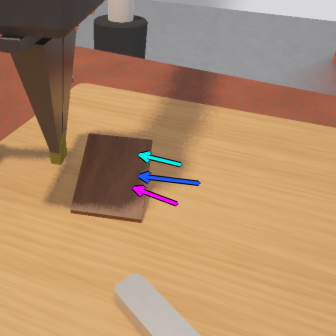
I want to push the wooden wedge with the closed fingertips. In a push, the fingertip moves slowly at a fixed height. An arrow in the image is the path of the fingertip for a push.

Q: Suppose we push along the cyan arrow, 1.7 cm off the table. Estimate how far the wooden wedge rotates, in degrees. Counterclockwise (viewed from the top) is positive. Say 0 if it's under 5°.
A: 11
